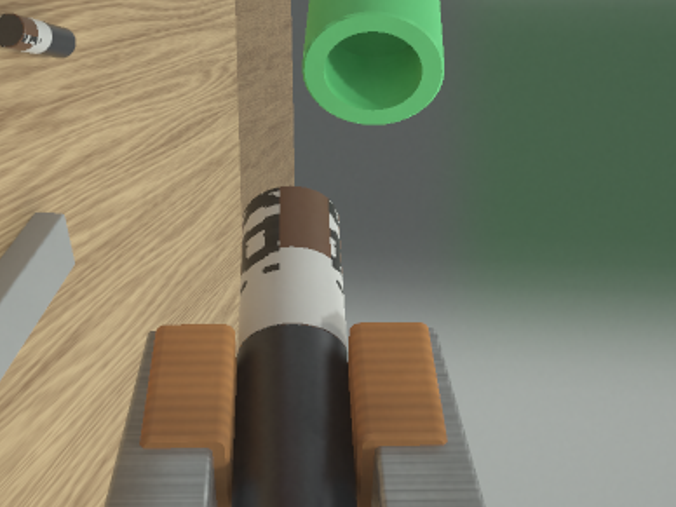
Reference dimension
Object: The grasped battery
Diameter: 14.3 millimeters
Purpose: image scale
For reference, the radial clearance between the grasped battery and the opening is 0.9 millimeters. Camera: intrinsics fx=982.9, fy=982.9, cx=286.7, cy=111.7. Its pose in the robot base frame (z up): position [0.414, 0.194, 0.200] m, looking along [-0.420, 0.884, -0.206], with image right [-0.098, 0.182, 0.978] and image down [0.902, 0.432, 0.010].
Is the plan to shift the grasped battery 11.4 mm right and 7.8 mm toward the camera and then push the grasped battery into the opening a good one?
No. Tilt the grasped battery's rear end 5 degrees left, pivoting on its leading end. Then make that move, and guide it straight in.
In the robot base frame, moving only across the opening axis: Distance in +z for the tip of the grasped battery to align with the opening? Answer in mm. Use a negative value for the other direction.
12.3
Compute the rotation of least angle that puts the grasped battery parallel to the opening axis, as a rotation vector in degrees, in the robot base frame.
[2, 4, -1]
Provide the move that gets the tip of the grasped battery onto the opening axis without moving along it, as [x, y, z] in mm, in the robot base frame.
[-3.6, -5.1, 12.3]
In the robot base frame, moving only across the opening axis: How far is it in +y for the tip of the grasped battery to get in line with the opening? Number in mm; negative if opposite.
-5.1
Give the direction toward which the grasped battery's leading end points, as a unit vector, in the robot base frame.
[-0.90, 0.41, -0.17]
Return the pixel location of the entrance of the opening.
[372, 72]
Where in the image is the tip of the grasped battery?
[290, 218]
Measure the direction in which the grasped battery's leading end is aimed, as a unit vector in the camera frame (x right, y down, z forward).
[-0.01, -0.64, 0.77]
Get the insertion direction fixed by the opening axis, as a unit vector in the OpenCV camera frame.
[0.08, -0.63, 0.77]
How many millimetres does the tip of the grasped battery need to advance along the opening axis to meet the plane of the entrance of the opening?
27.0 mm
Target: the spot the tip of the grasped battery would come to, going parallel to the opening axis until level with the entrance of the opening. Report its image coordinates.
[302, 104]
